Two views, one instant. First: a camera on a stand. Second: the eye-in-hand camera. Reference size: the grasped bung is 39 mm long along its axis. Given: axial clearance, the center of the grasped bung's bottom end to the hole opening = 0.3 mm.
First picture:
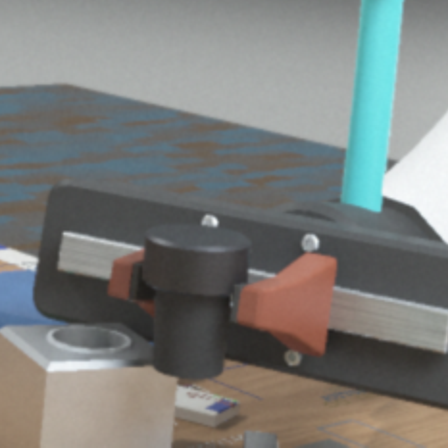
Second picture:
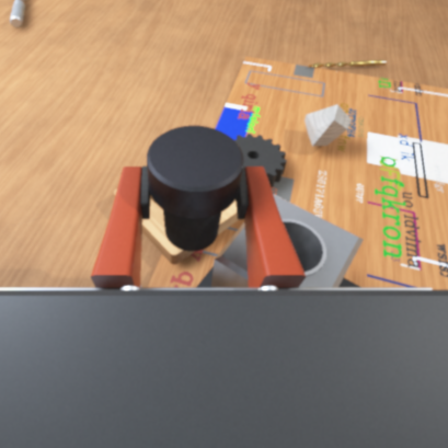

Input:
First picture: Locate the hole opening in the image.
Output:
(89, 337)

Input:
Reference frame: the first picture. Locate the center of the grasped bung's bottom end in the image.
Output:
(187, 368)

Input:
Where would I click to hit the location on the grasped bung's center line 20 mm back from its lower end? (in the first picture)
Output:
(193, 299)

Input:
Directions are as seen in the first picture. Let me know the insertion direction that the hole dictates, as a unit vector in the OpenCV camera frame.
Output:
[-0.09, 1.00, 0.03]

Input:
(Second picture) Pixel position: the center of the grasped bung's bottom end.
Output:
(191, 229)

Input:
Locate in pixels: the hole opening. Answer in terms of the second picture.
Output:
(291, 245)

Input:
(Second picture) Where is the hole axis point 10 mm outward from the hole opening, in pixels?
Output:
(297, 229)

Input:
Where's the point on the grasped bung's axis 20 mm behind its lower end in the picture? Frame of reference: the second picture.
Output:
(193, 193)

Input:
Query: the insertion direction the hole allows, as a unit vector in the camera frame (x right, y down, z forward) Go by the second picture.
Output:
[0.00, 0.69, 0.72]

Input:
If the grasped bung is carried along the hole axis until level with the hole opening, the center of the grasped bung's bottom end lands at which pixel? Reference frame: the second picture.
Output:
(191, 229)

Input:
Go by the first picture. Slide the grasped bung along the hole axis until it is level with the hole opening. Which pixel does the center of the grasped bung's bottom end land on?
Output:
(187, 369)

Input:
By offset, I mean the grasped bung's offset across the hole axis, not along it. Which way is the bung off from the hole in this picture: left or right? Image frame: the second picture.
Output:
left
